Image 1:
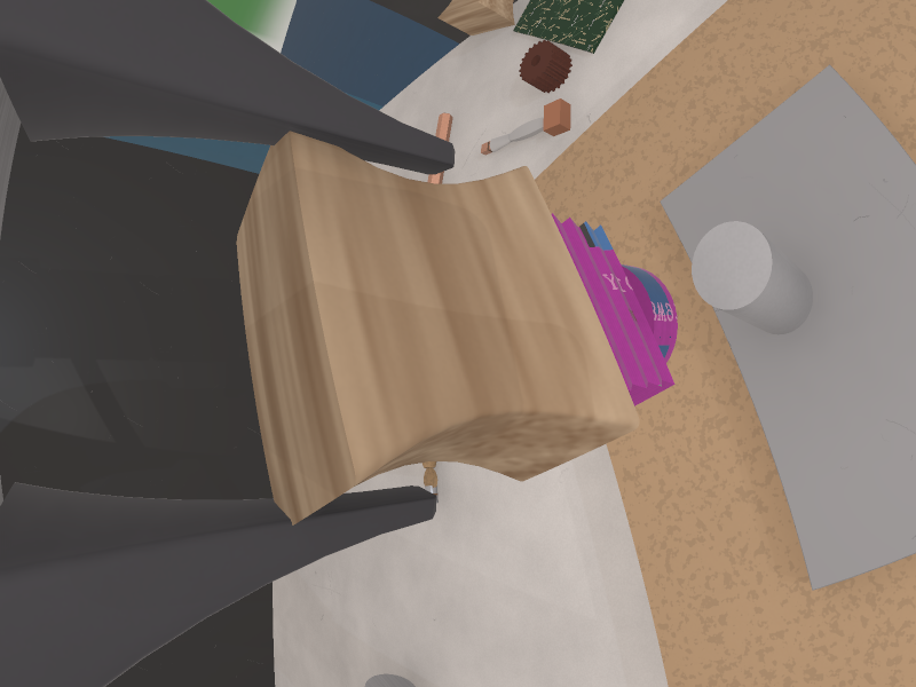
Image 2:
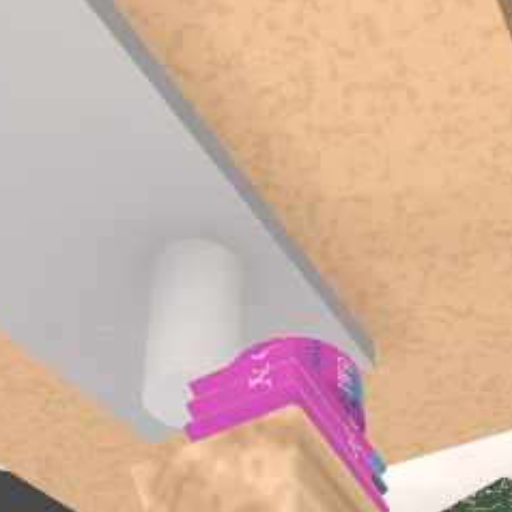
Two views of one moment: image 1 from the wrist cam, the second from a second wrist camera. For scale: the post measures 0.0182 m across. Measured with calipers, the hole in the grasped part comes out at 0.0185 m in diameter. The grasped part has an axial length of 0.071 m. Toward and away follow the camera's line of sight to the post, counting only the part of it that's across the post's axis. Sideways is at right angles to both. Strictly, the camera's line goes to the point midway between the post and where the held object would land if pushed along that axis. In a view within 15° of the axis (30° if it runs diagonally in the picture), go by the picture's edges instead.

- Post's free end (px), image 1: [730, 264]
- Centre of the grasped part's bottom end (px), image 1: [627, 325]
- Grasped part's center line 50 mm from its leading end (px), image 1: [420, 322]
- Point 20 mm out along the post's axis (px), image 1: [683, 234]
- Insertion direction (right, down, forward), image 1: [0.80, 0.13, 0.59]
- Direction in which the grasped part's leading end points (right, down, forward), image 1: [0.80, -0.01, 0.60]
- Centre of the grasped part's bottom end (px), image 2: [293, 389]
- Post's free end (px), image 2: [190, 402]
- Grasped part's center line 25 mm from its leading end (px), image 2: [292, 503]
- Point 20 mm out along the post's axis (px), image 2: [184, 493]
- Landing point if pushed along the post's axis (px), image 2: [293, 356]
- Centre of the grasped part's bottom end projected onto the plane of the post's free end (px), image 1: [645, 330]
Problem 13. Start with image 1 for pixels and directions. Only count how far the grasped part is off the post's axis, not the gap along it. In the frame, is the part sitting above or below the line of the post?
Below
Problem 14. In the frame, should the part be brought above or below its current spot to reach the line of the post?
Above
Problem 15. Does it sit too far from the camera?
Yes.
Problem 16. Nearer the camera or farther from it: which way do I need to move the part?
Nearer the camera.
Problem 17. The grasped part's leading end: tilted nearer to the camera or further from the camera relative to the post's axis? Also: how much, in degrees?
Further, 3 degrees
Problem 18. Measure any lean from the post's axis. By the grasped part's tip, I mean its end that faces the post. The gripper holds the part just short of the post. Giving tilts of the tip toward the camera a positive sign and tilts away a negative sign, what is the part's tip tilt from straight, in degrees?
-3°
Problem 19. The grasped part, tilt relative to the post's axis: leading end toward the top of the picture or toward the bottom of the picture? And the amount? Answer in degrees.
Up, 8 degrees
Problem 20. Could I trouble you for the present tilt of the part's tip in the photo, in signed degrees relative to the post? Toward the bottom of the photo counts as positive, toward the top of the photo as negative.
-8°
